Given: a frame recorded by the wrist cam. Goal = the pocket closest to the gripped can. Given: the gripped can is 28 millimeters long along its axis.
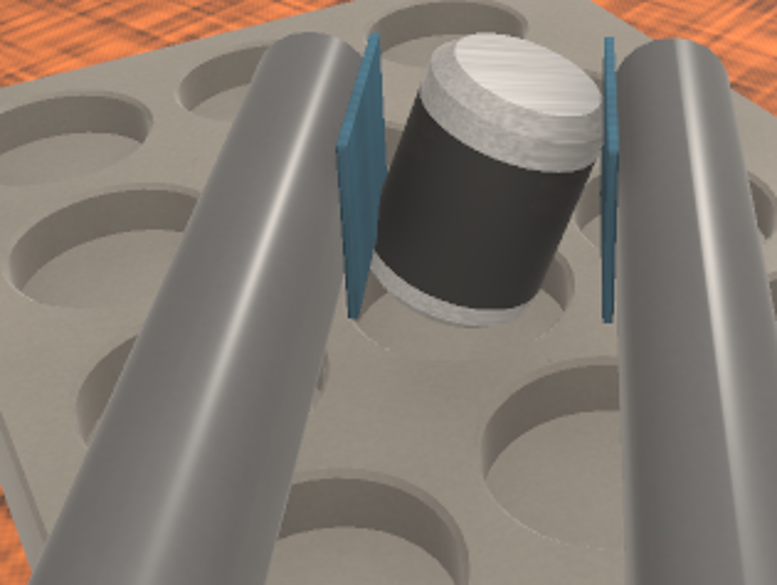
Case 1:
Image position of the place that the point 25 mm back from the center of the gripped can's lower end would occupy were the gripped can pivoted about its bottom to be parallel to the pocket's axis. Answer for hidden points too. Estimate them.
[434, 86]
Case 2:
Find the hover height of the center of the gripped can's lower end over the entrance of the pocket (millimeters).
9.2 mm
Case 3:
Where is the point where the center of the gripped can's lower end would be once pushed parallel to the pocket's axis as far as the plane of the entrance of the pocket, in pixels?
[448, 343]
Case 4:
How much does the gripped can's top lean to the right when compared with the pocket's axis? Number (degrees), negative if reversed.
+21
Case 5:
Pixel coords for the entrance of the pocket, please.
[459, 285]
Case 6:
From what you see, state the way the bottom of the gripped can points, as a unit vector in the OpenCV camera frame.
[-0.35, 0.86, 0.36]
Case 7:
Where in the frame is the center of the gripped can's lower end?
[444, 279]
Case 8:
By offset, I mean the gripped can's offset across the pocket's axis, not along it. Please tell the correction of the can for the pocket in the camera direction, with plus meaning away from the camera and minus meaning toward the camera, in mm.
+11.2 mm
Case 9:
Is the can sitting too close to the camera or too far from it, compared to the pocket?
Too close
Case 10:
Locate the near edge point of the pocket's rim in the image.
[463, 356]
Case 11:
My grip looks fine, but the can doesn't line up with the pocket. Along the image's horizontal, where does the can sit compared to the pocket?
To the left of it.
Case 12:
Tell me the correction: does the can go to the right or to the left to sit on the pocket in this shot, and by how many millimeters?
To the right, 1.7 millimeters
